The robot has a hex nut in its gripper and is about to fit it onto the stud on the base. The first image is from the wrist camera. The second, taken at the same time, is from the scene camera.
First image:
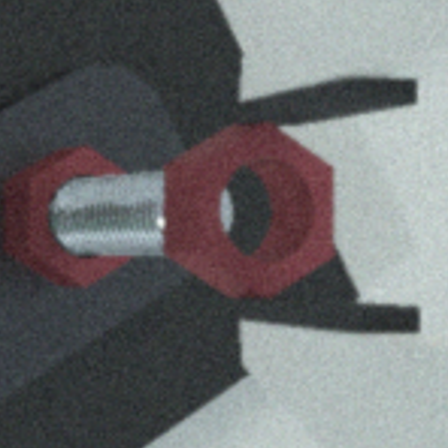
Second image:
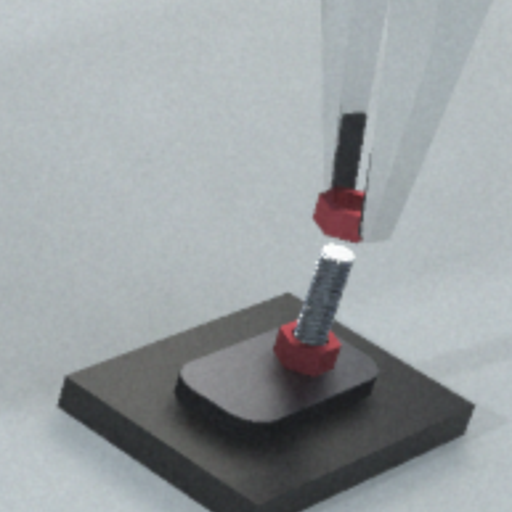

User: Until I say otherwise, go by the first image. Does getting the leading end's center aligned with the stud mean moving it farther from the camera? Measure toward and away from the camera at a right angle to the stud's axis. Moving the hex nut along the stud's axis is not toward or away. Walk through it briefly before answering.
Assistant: The first image: leading end at (227, 210), stud at (196, 212)
The second image: leading end at (344, 227), stud at (338, 252)
Let g be the gap along the axis, d the offset away from the first image's camera, and s the offset downward in the first image
s ≈ 0.0 mm
In the first image it looks 2.7 mm out along the axis: 0.51 g + 0.86 d = 2.7
In the second image it looks 5.7 mm out along the axis: 0.9 g + 0.24 d - 0.36 s = 5.7
Solving: g = 6.5 mm, d = -0.7 mm
Answer: Yes
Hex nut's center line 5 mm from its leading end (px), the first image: (257, 209)
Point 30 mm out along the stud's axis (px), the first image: (406, 205)
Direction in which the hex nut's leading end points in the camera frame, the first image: [-0.36, 0.07, 0.93]
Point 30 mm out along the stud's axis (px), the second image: (377, 134)
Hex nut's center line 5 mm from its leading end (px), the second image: (349, 208)
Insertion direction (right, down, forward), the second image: [-0.17, 0.81, 0.56]
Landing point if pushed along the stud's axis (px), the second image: (335, 252)
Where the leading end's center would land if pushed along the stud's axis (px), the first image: (190, 212)
